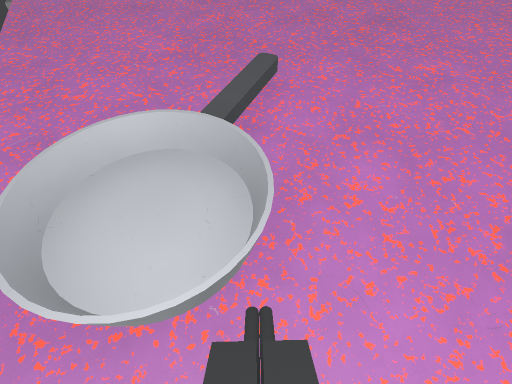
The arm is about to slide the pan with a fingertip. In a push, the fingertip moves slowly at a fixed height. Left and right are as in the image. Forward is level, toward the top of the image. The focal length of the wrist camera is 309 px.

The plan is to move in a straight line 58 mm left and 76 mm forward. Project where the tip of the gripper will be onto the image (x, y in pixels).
(169, 206)

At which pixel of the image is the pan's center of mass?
(158, 199)

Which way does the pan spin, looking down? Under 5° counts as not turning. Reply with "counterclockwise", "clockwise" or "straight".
straight

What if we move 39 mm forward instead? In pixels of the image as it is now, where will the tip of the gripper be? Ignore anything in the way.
(258, 255)

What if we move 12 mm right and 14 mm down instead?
(282, 335)

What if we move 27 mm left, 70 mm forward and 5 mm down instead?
(216, 217)

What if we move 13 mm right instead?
(285, 326)

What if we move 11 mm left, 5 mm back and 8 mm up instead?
(235, 331)
